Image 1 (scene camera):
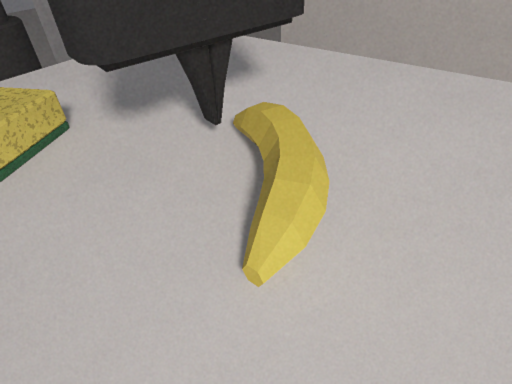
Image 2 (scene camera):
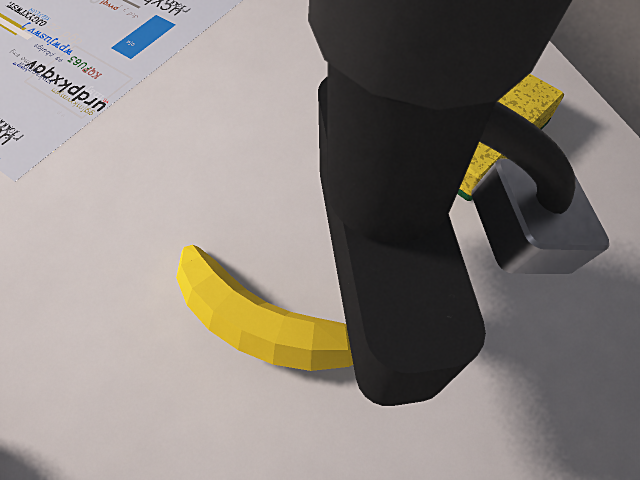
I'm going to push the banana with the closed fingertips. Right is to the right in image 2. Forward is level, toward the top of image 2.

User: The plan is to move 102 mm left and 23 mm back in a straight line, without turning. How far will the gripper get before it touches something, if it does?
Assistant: About 30 mm
